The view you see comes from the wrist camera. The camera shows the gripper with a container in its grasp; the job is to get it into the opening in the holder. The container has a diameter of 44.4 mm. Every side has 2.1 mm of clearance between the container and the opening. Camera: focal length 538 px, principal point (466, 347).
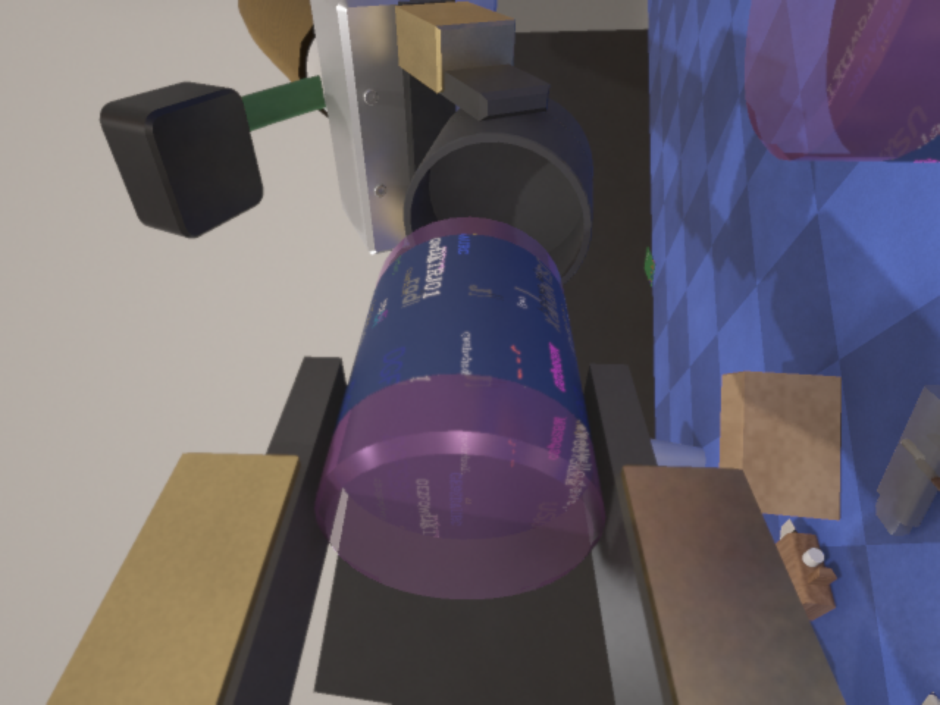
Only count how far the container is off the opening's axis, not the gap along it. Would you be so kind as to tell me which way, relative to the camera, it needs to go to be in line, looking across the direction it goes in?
Toward the camera

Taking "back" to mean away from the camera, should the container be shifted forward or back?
forward

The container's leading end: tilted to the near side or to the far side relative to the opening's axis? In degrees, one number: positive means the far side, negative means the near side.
2.4

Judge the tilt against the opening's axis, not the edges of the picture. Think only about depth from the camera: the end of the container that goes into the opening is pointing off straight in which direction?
Away from the camera
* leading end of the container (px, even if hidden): (469, 297)
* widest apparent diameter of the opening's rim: 175 px
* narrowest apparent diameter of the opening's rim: 156 px
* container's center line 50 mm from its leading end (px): (462, 465)
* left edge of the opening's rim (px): (411, 204)
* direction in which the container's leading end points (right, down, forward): [0.03, -0.65, 0.76]

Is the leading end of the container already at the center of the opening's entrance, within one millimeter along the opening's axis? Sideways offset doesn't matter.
no
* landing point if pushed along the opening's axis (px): (487, 238)
